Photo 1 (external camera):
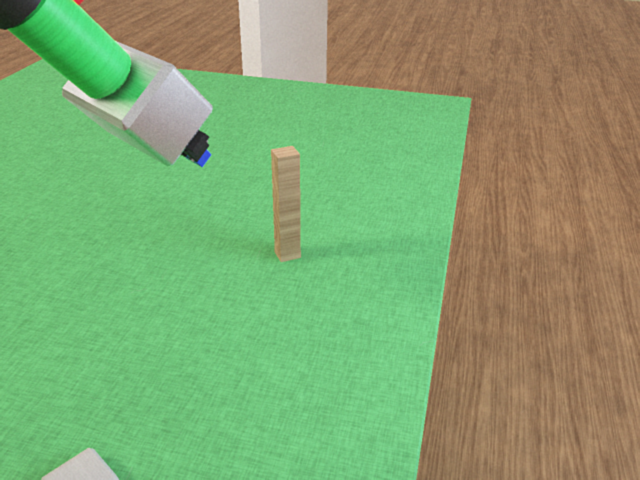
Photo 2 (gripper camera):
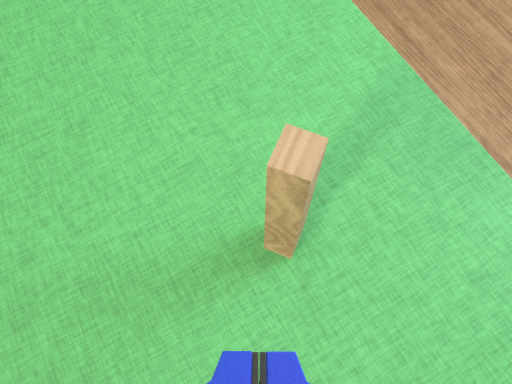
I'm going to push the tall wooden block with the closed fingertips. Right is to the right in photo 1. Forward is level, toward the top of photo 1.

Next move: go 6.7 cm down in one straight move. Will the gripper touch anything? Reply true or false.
false
